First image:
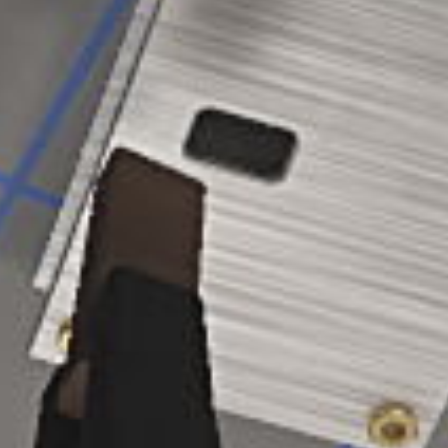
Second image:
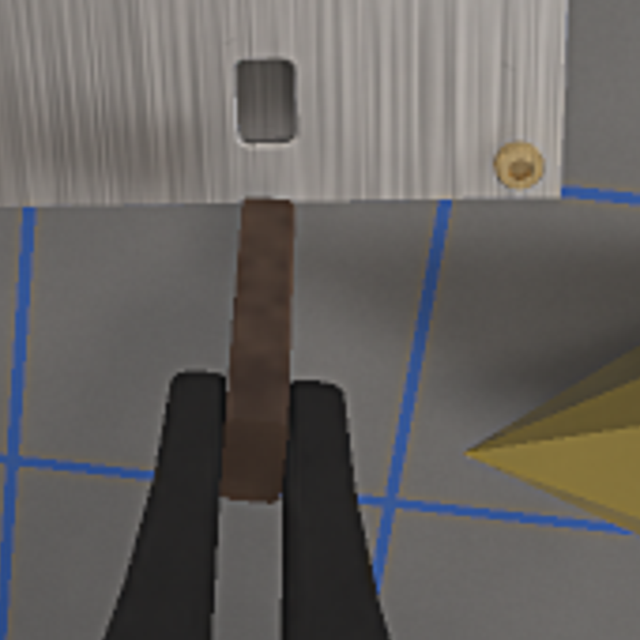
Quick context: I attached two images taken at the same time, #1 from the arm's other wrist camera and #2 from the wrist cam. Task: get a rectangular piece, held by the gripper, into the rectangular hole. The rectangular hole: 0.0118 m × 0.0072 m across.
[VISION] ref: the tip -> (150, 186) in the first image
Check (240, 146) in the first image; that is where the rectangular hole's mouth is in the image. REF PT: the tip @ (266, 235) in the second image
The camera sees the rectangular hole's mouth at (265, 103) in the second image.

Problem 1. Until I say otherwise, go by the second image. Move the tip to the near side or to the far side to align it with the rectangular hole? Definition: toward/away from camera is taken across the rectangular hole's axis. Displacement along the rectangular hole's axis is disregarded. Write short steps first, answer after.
The second image: tip at (266, 235), rectangular hole at (265, 103)
The first image: tip at (150, 186), rectangular hole at (240, 146)
Let g be the gap along the axis, d the offset away from the second image's camera, and s the offset to the right in the second image
s ≈ 0.6 mm
In the second image it looks 15.5 mm out along the axis: 0.49 g + 0.87 d = 15.5
In the first image it looks 3.7 mm out along the axis: 0.55 g - 0.36 d + 0.75 s = 3.7
Solving: g = 12.8 mm, d = 10.6 mm
=> Near side
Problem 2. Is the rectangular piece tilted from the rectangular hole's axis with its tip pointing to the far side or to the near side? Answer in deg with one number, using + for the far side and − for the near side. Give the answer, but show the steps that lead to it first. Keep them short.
If it were straight, the rectangular piece would be seen about 33° from end-on
It's seen about 37° from end-on
Its rear end leans 37 - 33 = 4° to the far side, so its tip points to the near side
=> -4
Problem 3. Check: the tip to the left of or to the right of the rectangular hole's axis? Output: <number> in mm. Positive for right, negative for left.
0.6
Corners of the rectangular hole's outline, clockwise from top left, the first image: (201, 106), (300, 135), (279, 186), (180, 157)
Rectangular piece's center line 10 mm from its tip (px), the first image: (144, 239)
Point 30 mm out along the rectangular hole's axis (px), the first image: (251, 316)
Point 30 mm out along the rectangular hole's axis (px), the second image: (260, 241)
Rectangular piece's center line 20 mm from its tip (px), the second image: (259, 350)
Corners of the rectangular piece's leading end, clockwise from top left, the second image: (242, 195), (296, 200), (288, 274), (236, 269)
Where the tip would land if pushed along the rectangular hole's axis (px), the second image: (267, 177)
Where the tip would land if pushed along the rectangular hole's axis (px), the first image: (151, 119)
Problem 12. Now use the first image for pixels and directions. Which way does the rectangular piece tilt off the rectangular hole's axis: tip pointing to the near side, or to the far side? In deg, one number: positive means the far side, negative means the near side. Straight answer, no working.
3
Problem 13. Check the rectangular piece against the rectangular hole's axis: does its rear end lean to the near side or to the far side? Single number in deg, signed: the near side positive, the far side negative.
3
